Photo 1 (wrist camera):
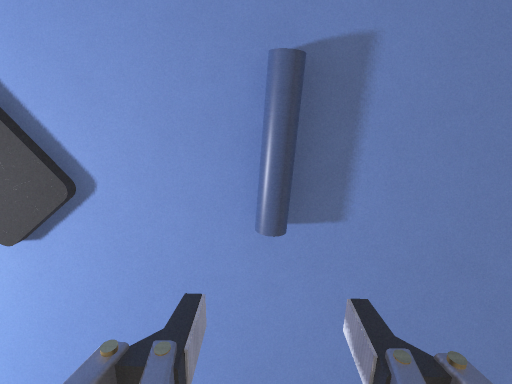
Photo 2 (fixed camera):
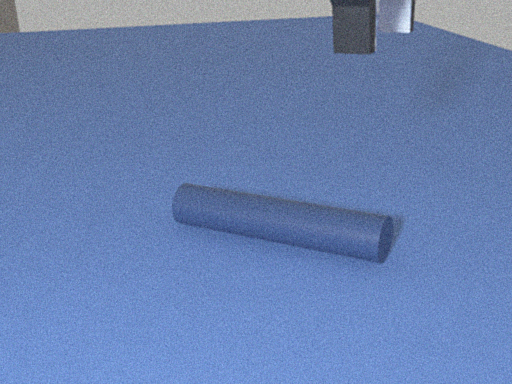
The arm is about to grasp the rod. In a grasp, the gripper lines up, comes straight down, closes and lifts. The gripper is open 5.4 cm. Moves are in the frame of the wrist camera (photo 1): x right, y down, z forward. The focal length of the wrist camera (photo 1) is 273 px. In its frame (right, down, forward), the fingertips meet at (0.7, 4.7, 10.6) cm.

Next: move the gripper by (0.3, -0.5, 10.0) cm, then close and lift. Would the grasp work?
No.

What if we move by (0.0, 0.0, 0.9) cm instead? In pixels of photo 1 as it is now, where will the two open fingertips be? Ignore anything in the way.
(210, 300) and (337, 304)

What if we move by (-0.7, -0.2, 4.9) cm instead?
(209, 269) and (303, 271)

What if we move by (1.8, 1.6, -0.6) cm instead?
(251, 361) and (399, 367)

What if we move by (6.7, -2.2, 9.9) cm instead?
(318, 224) and (391, 226)

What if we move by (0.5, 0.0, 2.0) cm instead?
(224, 291) and (341, 295)

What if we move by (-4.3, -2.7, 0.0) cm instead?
(95, 241) and (233, 245)

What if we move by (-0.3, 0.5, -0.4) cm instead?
(197, 329) and (341, 333)

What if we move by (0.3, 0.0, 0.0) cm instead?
(213, 310) and (352, 314)
